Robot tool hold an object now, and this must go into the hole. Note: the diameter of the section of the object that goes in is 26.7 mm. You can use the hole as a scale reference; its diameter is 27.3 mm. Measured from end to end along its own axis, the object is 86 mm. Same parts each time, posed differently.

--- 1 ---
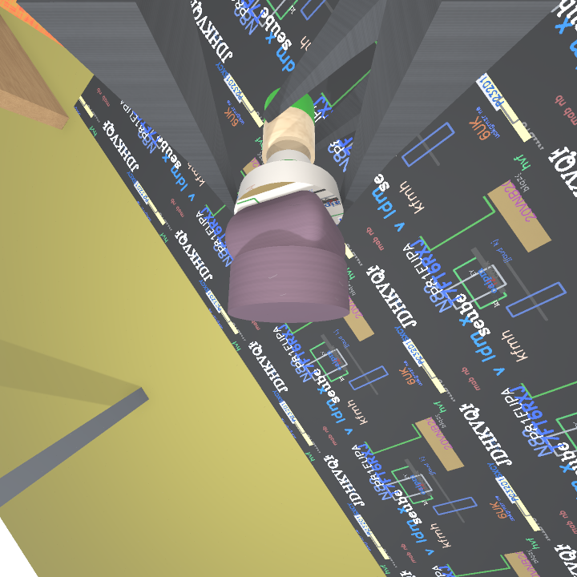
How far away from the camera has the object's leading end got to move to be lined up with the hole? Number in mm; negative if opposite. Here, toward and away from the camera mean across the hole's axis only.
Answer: 6.3
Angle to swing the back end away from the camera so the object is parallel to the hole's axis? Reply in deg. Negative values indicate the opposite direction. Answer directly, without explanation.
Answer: 0
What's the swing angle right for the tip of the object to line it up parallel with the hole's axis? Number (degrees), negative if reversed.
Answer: 1
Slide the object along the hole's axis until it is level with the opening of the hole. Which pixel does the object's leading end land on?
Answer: [289, 150]
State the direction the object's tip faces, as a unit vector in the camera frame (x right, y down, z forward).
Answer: [0.00, -0.96, 0.26]

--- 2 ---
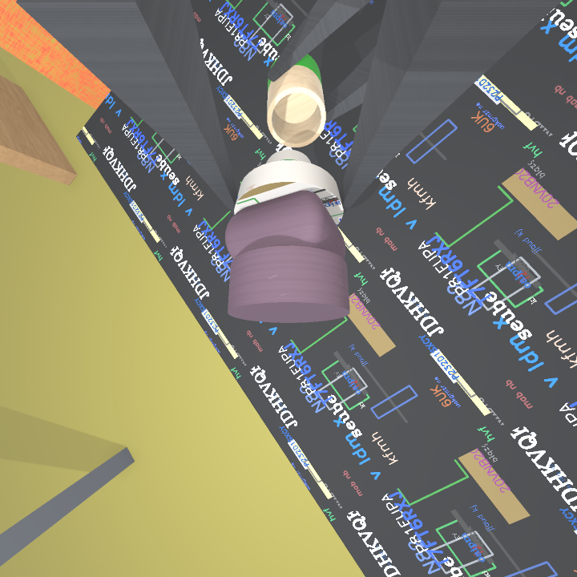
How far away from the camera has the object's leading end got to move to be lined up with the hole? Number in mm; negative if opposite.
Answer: -14.8
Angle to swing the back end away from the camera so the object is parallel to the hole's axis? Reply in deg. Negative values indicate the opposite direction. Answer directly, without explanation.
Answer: -10
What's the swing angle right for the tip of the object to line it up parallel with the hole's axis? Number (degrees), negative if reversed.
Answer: -2
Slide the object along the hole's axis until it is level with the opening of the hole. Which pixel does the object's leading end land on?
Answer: [287, 146]
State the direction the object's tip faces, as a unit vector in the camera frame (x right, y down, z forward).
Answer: [0.00, -0.96, 0.26]

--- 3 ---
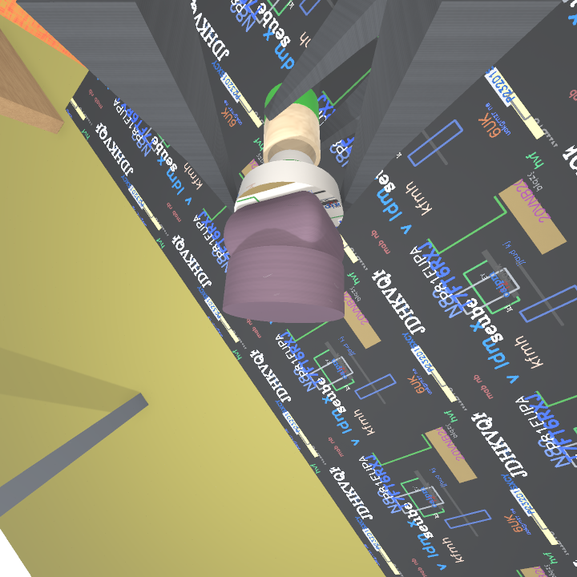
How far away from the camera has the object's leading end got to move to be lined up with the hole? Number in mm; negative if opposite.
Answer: -3.3
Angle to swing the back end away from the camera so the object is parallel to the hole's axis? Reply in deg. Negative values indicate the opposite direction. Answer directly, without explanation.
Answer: 0
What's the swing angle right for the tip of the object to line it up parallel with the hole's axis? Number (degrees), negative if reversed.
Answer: -3
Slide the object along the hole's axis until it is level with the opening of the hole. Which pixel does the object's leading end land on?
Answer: [291, 163]
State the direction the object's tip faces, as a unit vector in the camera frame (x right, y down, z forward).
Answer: [0.05, -0.96, 0.26]
